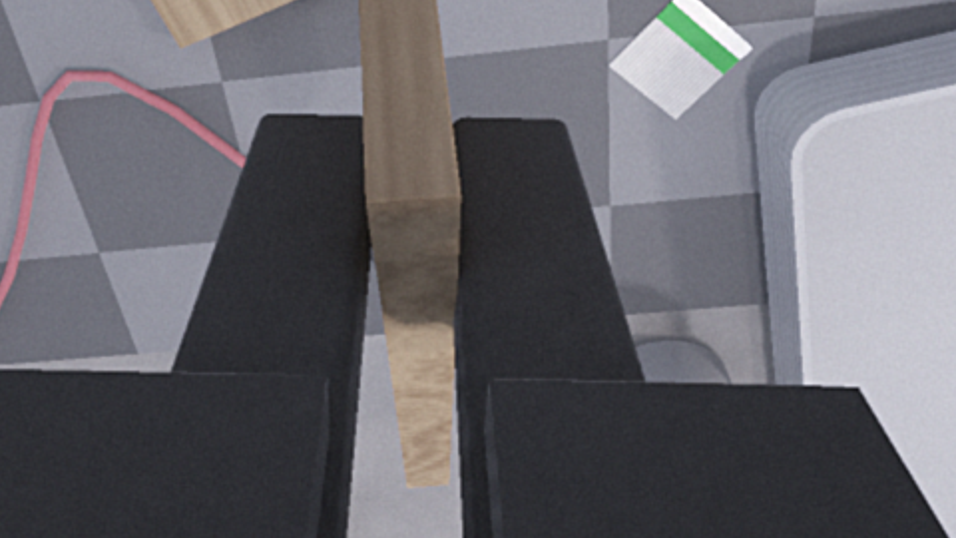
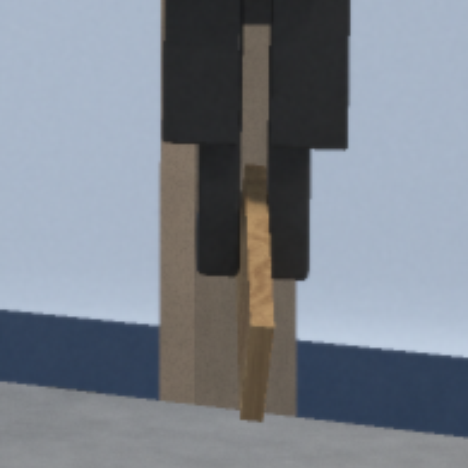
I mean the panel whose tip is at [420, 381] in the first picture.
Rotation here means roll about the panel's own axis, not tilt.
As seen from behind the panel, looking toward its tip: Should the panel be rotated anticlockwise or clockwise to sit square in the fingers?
Clockwise
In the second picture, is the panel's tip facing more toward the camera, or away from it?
Toward
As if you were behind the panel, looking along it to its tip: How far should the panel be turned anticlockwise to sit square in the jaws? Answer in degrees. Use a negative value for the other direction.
-4.8
